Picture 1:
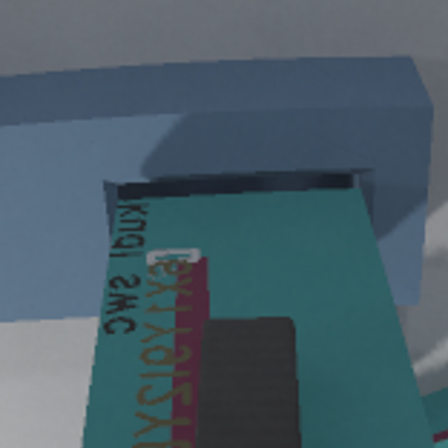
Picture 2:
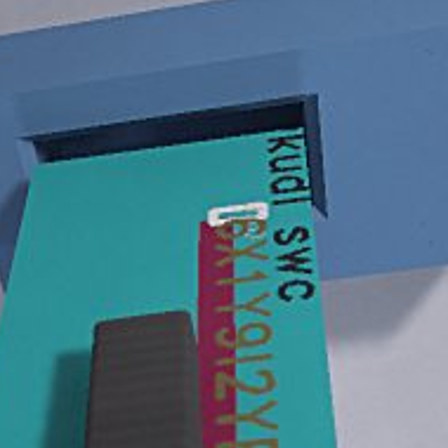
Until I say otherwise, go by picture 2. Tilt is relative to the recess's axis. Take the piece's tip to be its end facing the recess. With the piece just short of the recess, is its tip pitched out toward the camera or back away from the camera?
Out toward the camera
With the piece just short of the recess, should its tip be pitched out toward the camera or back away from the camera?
Back away from the camera
